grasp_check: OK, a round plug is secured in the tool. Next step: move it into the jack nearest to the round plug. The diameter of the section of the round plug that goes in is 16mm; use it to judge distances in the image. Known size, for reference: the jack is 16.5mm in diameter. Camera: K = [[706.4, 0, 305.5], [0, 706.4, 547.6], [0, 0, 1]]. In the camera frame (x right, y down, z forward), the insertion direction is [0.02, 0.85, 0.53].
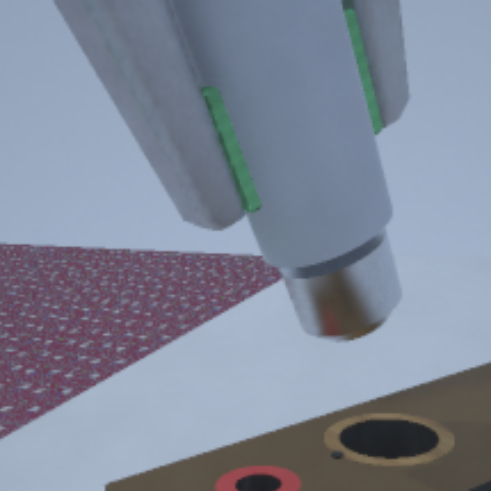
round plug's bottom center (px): (355, 321)
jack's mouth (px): (388, 437)
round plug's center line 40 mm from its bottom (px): (256, 14)
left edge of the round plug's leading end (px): (320, 330)
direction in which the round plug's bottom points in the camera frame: [0.33, 0.67, 0.66]
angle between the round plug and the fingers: 0 degrees
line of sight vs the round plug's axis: 64 degrees
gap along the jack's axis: 19 mm
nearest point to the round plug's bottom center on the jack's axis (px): (394, 323)
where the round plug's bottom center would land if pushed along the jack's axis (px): (353, 433)
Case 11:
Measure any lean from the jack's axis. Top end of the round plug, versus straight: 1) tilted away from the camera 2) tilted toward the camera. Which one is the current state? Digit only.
2
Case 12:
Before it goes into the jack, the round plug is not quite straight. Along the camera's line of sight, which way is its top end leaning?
Toward the camera
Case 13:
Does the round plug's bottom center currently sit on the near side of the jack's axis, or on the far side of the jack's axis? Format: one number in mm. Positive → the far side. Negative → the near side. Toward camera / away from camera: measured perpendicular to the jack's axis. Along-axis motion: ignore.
1
